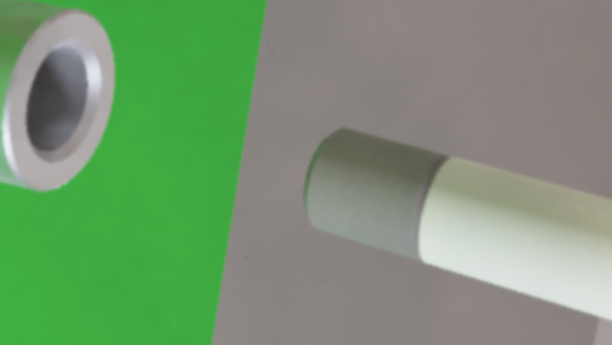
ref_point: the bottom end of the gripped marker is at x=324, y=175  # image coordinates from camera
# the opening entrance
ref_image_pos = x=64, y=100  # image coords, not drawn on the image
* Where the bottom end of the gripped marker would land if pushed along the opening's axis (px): x=91, y=125
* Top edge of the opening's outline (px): x=77, y=48
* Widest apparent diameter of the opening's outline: 108 px
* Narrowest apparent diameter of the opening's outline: 60 px
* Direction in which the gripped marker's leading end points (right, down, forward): [-0.90, -0.20, 0.40]
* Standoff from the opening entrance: 29.6 mm
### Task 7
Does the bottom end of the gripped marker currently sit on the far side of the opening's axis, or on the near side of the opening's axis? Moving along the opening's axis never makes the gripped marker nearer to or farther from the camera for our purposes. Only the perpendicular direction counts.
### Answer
Far side
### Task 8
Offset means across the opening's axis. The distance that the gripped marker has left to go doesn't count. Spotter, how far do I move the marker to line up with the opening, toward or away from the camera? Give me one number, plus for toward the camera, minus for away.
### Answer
+6.7 mm
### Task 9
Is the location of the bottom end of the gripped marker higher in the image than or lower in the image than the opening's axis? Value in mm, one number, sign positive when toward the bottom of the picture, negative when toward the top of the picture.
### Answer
2.0
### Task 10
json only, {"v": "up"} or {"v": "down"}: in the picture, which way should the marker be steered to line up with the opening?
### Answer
{"v": "up"}
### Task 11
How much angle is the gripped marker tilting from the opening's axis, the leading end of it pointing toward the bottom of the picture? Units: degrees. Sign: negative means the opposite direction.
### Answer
-3
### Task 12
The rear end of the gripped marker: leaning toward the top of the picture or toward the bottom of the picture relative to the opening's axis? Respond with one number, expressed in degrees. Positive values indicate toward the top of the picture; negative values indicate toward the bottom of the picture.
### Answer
-3
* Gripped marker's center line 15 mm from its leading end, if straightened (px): x=455, y=204
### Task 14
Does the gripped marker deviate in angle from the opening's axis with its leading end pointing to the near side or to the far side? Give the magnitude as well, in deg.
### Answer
Far side, 2 deg
